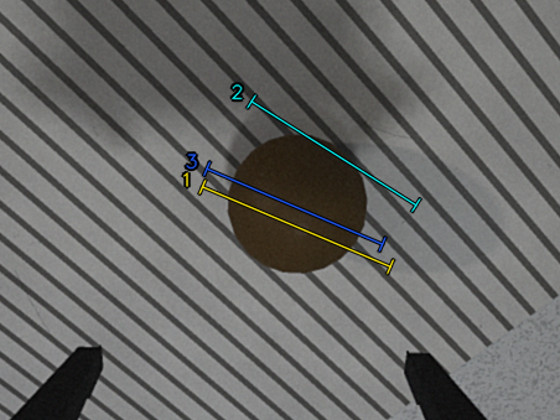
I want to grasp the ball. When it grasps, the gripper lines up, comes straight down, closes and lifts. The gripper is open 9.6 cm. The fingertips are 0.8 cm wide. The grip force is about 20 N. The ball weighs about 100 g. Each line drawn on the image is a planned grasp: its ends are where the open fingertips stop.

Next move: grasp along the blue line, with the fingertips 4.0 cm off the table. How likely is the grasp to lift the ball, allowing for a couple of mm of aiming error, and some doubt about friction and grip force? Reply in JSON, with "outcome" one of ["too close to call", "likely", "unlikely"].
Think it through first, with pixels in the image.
Open fingertips: (206, 168) and (382, 244)
Way in: clear.
The fingers overlap it by 3.0 cm from their tips.
Width at the pads: 6.7 cm
Once gripped, the pads press on it about 10° from head-on.
Weight: about 100 g
Center of mass: (296, 204), 0.1 cm horizontally from the middle of where it's gripped
The pads can hold that.
Answer: {"outcome": "likely"}
